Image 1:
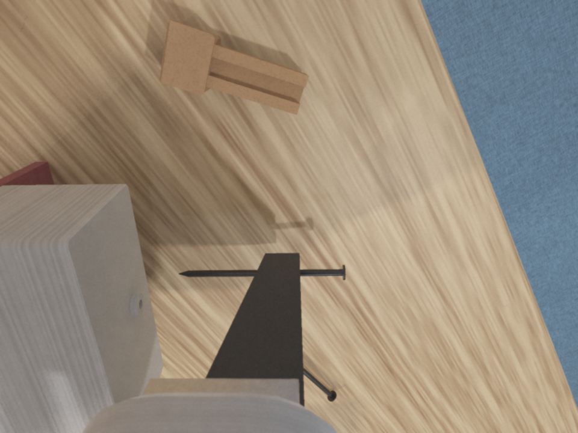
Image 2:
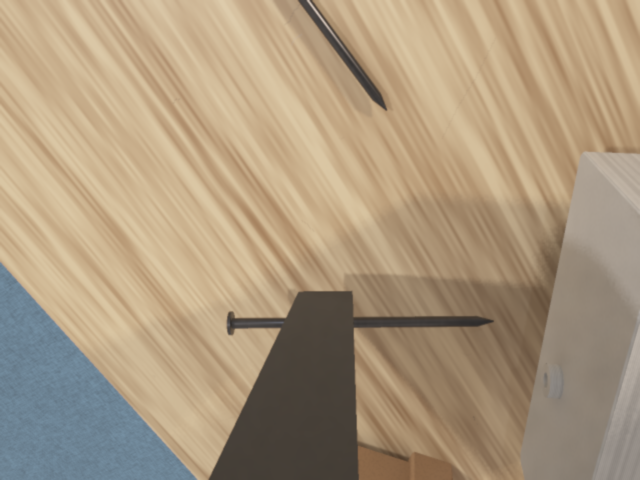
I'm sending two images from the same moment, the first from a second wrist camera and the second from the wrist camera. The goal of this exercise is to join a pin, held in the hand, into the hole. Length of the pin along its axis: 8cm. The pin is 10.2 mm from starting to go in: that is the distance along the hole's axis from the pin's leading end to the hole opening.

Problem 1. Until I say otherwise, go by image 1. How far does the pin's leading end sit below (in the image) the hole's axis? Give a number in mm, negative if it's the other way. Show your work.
Leading end at [178, 273], hole at [140, 304]
Gap along the axis ≈ 10.2 mm
Pushed straight in, it lands at [157, 274]
Its miss has a component of 29.4 px up in the image
Scale that way ≈ 2.26 px/mm
Offset = 29.4 / 2.26 = 13.0 mm
So: -13.0

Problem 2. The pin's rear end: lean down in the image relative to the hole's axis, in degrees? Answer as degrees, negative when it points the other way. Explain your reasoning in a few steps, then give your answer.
Leading end at [178, 273]
50 mm back along its center line: [281, 272]
If it were straight, that would be at [281, 271]
The difference has a component of 2.0 px down in the image
At about 2.09 px/mm, that's 2.0 / 2.09 = 1.0 mm
Its rear end leans asin(1.0 / 50) = 1° that way, so its leading end points up in the image
So: 1

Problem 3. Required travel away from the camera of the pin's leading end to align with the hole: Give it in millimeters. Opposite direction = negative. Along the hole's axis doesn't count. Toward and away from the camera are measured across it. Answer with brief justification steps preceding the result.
Image 1: leading end at [178, 273], hole at [140, 304]
Image 2: leading end at [494, 321], hole at [545, 380]
Let g be the gap along the axis, d the offset away from image 1's camera, and s the offset downward in image 1
s ≈ -13.0 mm
In image 1 it looks 16.1 mm out along the axis: 0.94 g + 0.33 d + 0.01 s = 16.1
In image 2 it looks -15.9 mm across the axis (down is positive): -0.97 d - 0.26 s = -15.9
Solving: g = 10.3 mm, d = 19.9 mm
So: -19.9

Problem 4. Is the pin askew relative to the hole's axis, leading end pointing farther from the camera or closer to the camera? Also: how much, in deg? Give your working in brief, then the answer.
If it were straight, the pin would be seen about 76° from end-on
It's seen about 70° from end-on
Its rear end leans 76 - 70 = 6° closer to the camera, so its leading end points farther from the camera
So: Farther, 6°

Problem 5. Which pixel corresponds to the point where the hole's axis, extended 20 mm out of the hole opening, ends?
[188, 302]

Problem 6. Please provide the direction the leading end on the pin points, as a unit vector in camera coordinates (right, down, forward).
[-1.00, 0.02, 0.04]

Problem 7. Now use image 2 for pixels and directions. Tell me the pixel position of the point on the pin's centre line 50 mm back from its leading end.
[327, 322]

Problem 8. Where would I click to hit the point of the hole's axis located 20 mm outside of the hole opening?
[467, 373]

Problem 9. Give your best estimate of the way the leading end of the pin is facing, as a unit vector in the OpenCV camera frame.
[1.00, -0.02, -0.04]

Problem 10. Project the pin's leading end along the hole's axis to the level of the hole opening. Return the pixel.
[529, 323]
